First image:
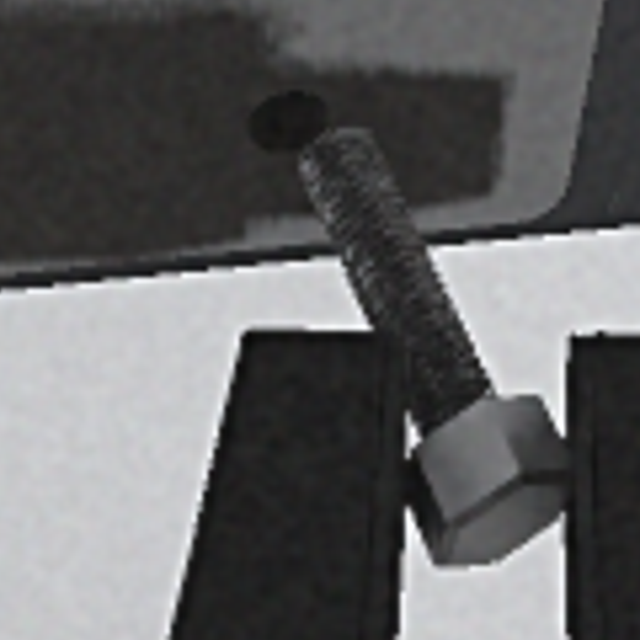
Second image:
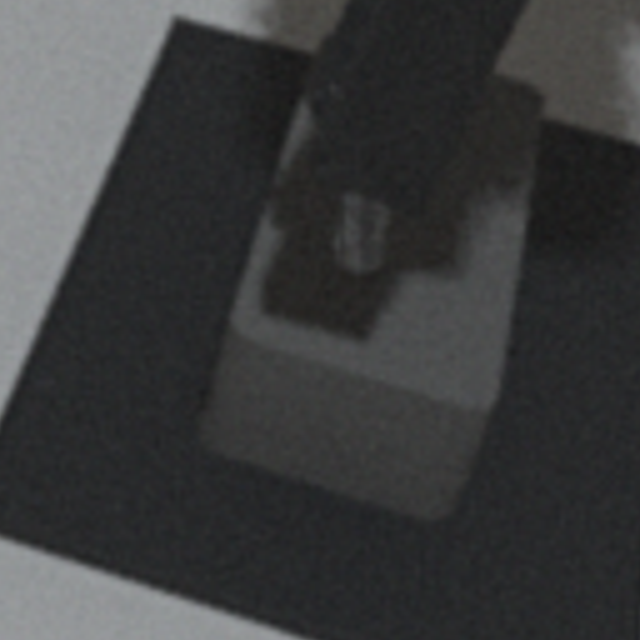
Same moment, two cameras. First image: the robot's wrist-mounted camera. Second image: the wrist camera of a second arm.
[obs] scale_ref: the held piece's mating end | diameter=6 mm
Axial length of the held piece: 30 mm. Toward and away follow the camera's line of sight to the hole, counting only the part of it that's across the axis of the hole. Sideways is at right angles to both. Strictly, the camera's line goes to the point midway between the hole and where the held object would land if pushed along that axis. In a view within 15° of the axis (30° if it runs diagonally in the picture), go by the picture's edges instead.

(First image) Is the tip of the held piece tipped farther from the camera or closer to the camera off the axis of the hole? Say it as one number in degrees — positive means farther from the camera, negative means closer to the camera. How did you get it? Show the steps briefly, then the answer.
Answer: If it were straight, the held piece would be seen about 48° from end-on
It's seen about 59° from end-on
Its rear end leans 59 - 48 = 11° farther from the camera, so its tip points closer to the camera
Answer: -11
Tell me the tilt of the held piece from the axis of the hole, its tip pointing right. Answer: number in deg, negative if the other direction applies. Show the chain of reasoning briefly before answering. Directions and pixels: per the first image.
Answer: Tip at x=334, y=151
20 mm back along its center line: x=445, y=387
If it were straight, that would be at x=377, y=382
The difference has a component of 66.7 px right
At about 15.17 px/mm, that's 66.7 / 15.17 = 4.4 mm
Its rear end leans asin(4.4 / 20) = 13° that way, so its tip points left
Answer: -13
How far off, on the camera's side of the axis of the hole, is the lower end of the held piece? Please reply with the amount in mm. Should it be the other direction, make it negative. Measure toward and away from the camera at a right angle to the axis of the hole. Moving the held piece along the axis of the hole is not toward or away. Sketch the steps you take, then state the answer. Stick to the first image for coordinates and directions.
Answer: The first image: tip at x=334, y=151, hole at x=289, y=122
The second image: tip at x=357, y=256, hole at x=359, y=261
Let g be the gap along the axis, d the offset away from the first image's camera, and s the offset to the right in the first image
s ≈ 2.9 mm
In the first image it looks 2.7 mm out along the axis: 0.73 g + 0.69 d - 0.01 s = 2.7
In the second image it looks -0.4 mm across the axis (right is positive): -0.97 d + 0.24 s = -0.4
Solving: g = 2.7 mm, d = 1.1 mm
Answer: -1.1
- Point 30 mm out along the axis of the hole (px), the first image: x=348, y=484
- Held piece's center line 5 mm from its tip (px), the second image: x=361, y=231
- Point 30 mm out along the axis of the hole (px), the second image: x=422, y=69
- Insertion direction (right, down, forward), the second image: [-0.10, 0.81, 0.57]
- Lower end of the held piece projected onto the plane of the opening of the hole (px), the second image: x=352, y=273
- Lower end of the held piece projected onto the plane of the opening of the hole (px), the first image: x=329, y=124
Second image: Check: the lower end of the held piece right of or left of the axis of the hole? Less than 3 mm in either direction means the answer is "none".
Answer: none
